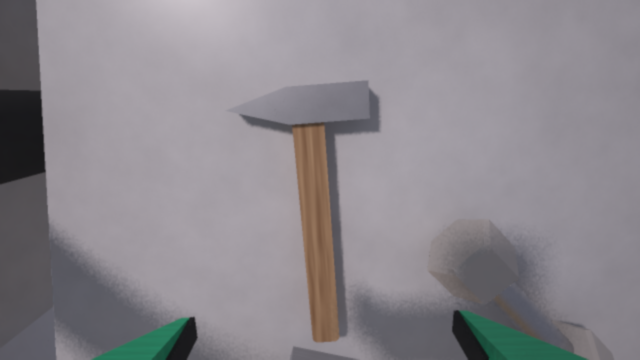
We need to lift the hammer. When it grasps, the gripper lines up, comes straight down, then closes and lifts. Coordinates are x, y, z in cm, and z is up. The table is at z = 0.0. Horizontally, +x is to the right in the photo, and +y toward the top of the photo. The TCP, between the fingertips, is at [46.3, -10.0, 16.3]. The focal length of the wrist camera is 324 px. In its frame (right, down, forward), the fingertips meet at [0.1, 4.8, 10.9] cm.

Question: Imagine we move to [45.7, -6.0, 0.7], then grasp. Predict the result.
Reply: It's held firmly, and lifts cleanly.

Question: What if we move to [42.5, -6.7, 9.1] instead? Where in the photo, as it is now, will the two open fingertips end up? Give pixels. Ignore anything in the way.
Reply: [166, 178] and [330, 174]

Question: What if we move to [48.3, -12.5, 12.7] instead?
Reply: [271, 318] and [457, 314]

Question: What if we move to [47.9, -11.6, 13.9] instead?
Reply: [257, 320] and [462, 315]

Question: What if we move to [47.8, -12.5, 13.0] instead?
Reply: [261, 324] and [451, 319]
